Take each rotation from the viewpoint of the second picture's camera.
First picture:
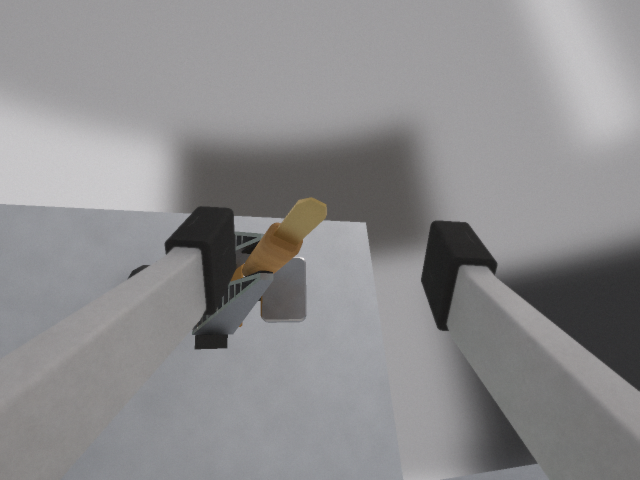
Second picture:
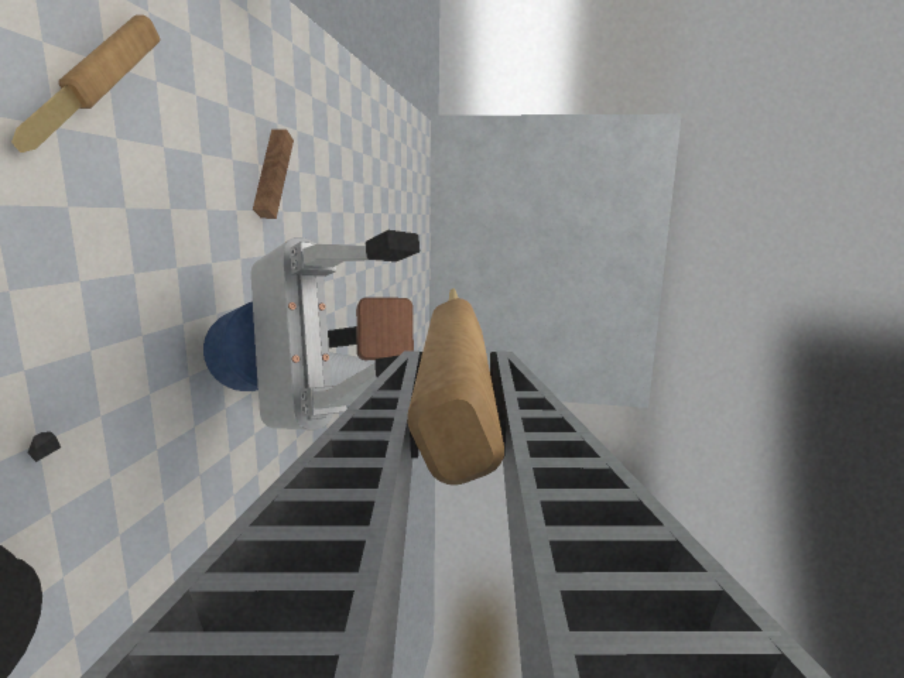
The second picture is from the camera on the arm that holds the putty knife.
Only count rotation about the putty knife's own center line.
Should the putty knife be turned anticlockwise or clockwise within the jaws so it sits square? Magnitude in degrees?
23 deg clockwise
